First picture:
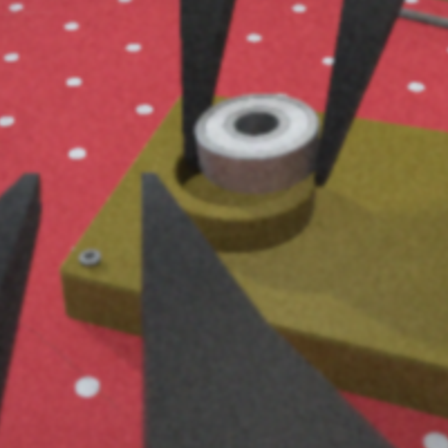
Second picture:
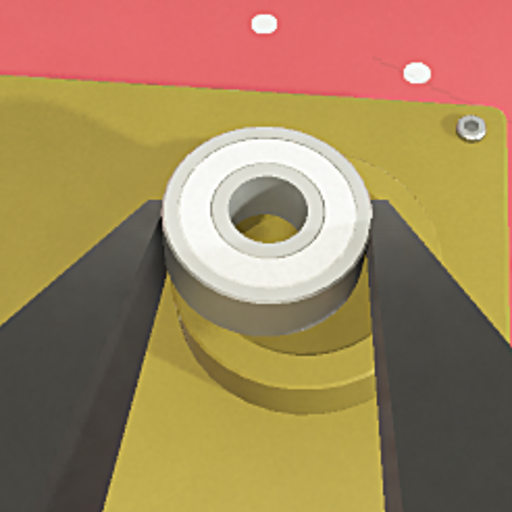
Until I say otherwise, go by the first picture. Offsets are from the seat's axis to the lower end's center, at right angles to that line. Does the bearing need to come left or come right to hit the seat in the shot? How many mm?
Left, 5.1 mm

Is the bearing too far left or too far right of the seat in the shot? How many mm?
Right, 5.1 mm

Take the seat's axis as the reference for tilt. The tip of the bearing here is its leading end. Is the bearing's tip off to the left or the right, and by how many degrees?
The right, 5°

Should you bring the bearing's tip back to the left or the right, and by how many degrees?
The left, 5°

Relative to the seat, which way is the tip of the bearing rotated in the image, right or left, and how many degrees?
Right, 5 degrees

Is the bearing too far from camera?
No

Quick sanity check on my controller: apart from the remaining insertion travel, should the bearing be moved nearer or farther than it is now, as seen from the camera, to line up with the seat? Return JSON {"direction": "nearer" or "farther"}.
{"direction": "farther"}
